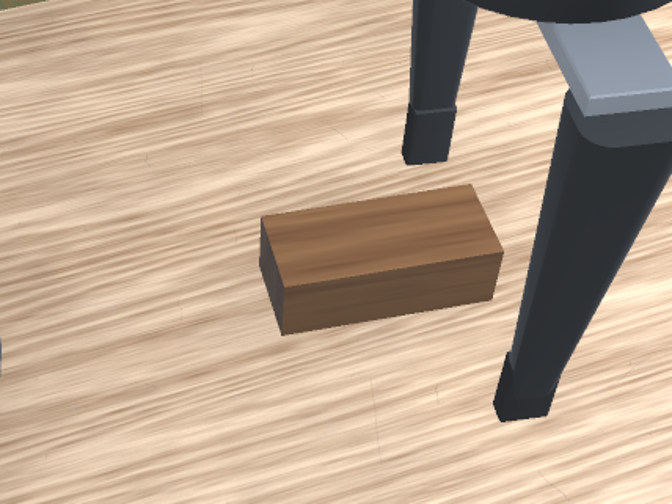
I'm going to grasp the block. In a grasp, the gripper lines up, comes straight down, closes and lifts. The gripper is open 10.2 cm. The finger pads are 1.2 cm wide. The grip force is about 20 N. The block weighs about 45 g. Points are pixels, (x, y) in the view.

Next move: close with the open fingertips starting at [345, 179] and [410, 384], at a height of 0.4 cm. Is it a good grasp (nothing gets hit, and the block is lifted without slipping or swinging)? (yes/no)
yes
